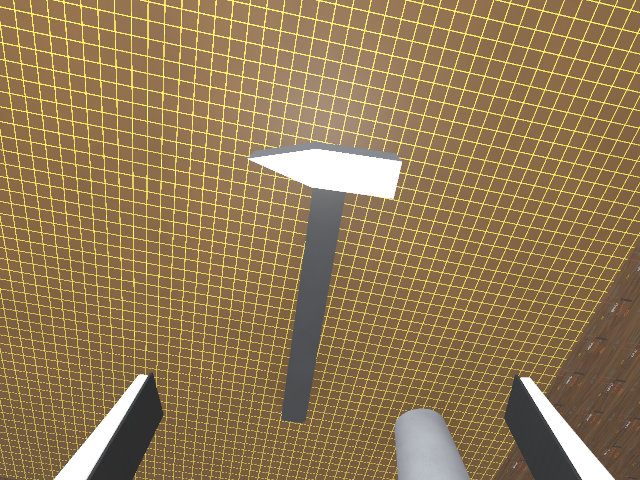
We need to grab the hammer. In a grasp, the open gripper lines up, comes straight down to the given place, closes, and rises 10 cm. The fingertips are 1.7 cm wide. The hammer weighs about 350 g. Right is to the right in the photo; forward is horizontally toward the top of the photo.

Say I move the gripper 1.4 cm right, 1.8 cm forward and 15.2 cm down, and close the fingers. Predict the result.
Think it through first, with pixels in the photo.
Open fingertips: [272, 189] and [434, 188]
Their height above the table: 1.1 cm
Way in: clear.
The fingers overlap it by 1.3 cm from their tips.
Width at the pads: 5.4 cm
Once gripped, the pads press on it about 10° from head-on.
Weight: about 350 g
Center of mass: [333, 190], 1.0 cm horizontally from the middle of where it's gripped
The pads can hold that.
Answer: It's held firmly, and lifts cleanly.

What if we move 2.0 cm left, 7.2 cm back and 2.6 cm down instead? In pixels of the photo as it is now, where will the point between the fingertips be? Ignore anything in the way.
[284, 468]

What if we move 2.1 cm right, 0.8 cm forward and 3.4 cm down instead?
[388, 307]
